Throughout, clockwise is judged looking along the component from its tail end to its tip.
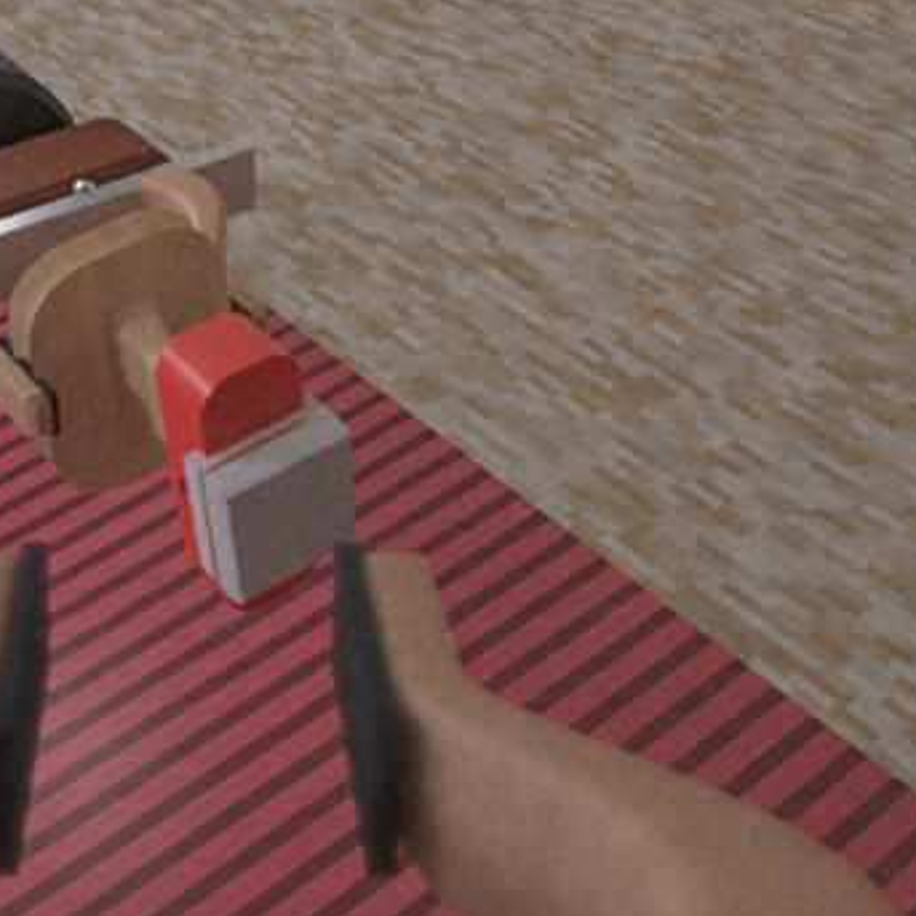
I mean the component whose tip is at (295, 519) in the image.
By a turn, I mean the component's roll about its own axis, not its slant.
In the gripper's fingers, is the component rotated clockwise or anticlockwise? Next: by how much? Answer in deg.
clockwise, 5°
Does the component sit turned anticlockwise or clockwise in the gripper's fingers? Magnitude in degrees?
clockwise, 5°
